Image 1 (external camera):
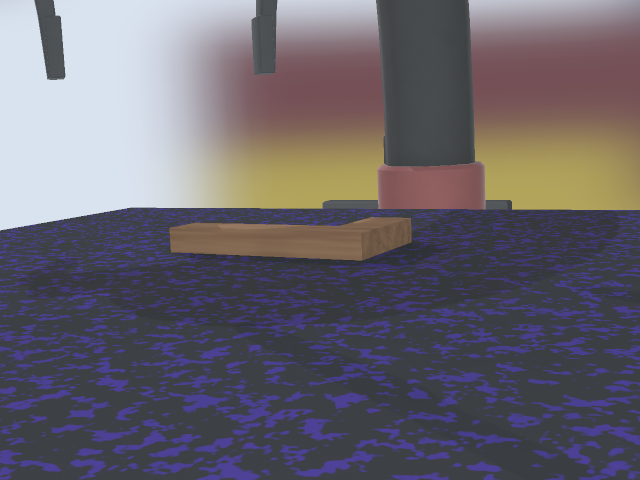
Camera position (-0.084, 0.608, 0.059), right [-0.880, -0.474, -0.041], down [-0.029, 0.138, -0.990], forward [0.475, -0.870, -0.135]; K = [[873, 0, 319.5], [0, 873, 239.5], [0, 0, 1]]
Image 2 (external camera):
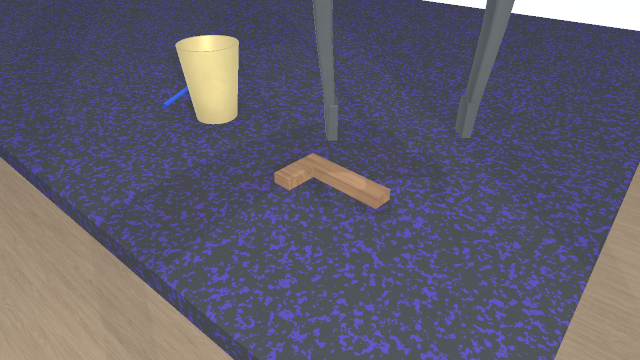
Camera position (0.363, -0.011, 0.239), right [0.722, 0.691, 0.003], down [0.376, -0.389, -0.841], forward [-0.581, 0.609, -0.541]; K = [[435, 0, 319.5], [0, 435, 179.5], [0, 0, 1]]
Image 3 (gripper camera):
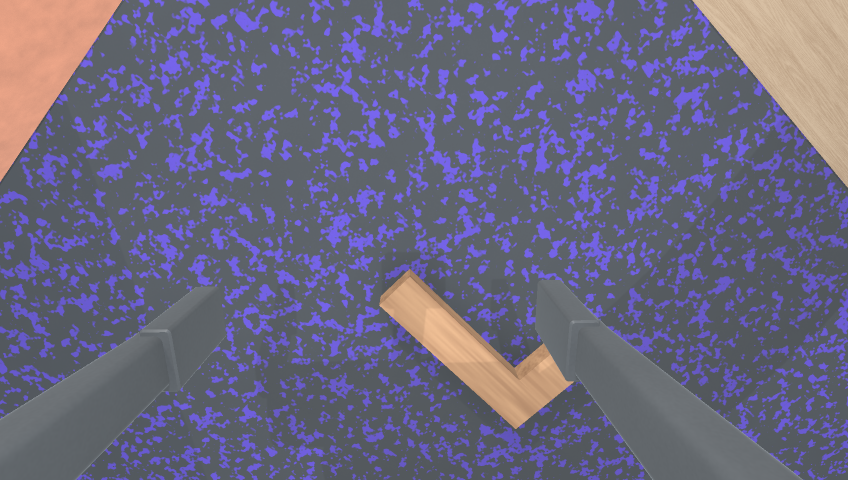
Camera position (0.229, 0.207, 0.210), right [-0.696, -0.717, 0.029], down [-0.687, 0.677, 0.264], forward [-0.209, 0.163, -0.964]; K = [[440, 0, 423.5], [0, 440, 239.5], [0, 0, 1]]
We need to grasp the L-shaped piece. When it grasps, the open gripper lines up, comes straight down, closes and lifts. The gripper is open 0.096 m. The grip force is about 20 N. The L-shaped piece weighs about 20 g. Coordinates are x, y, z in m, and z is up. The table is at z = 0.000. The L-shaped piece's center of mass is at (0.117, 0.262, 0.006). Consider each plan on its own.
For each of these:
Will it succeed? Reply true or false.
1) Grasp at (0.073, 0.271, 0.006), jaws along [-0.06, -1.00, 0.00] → false
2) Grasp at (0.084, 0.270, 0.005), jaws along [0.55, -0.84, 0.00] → true
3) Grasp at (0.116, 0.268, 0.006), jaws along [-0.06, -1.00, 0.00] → true
